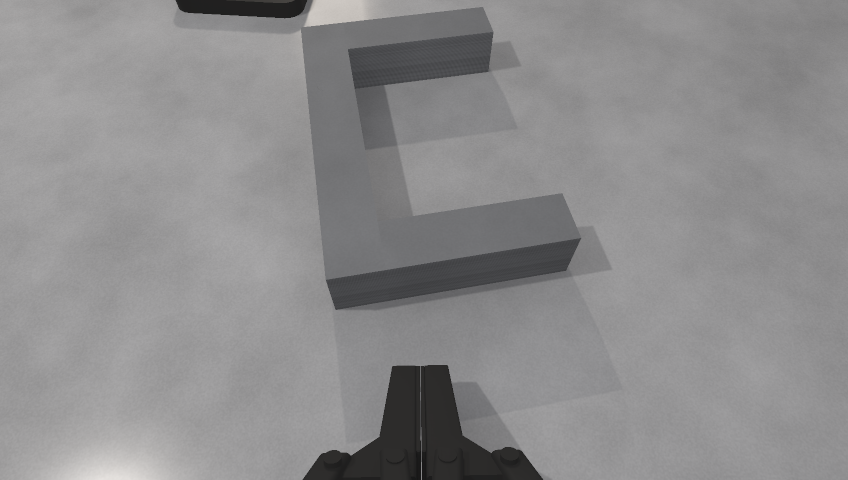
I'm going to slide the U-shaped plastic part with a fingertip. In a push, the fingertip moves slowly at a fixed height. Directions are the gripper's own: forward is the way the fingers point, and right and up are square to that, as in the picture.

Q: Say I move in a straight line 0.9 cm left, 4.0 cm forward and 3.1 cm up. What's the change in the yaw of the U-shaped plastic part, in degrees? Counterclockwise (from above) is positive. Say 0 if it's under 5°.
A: 0
